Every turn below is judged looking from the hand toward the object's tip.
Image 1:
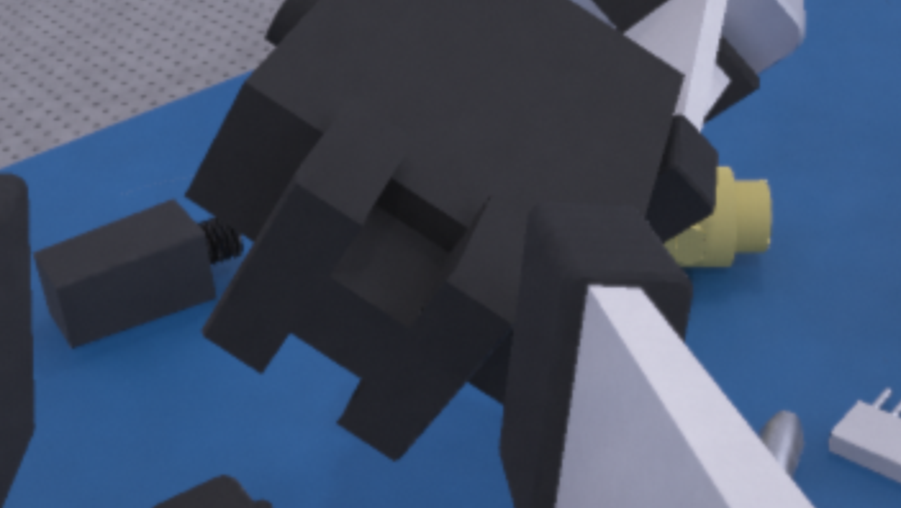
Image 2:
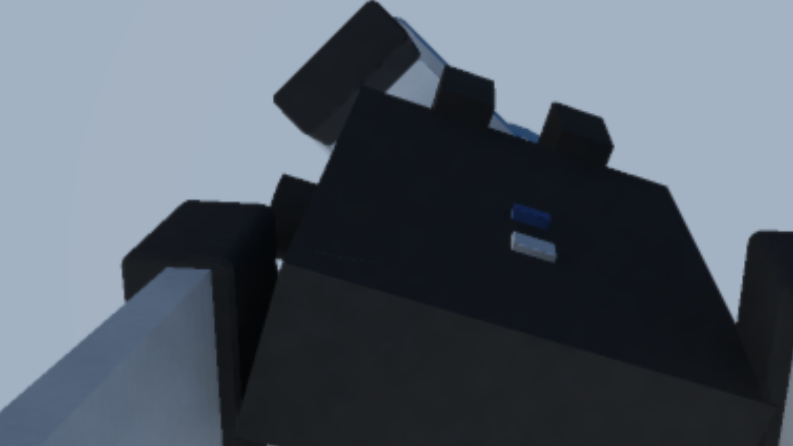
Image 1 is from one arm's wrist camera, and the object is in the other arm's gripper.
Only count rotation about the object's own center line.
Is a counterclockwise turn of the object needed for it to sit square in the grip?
yes
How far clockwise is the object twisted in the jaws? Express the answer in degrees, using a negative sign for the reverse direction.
16.5
